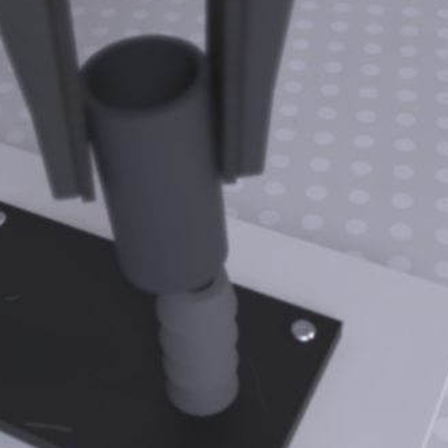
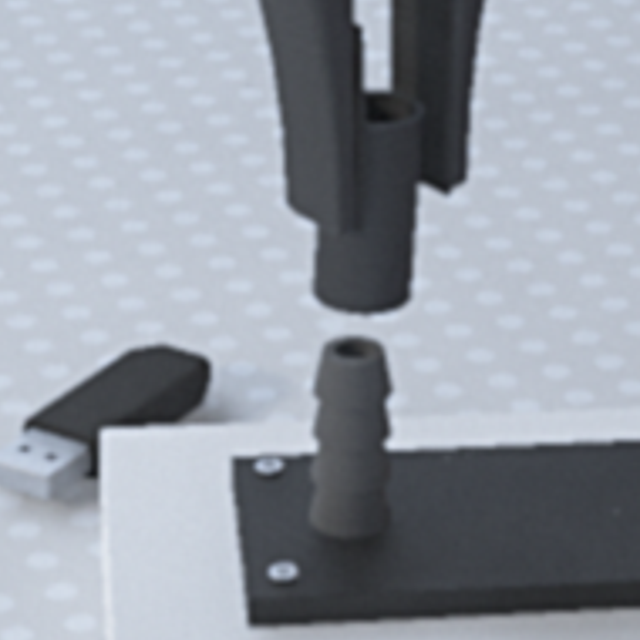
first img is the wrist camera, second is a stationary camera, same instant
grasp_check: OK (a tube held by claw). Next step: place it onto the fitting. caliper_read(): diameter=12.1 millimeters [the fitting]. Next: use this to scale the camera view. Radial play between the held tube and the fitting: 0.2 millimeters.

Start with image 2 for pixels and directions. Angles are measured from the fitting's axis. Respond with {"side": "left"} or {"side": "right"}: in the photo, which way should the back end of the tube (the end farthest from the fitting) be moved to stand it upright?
{"side": "left"}

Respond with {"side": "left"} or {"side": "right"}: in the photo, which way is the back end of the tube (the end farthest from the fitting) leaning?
{"side": "right"}

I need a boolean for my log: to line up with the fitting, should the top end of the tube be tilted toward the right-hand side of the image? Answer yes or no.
no

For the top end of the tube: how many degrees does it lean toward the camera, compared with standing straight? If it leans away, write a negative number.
-2.0°

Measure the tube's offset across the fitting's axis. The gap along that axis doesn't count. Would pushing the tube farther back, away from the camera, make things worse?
Yes

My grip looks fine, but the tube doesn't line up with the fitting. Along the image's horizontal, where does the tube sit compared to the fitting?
To the right of it.

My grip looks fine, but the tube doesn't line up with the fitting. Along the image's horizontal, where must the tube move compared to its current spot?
To the left of it.

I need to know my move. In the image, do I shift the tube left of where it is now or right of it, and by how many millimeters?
Left of it, 1.1 mm
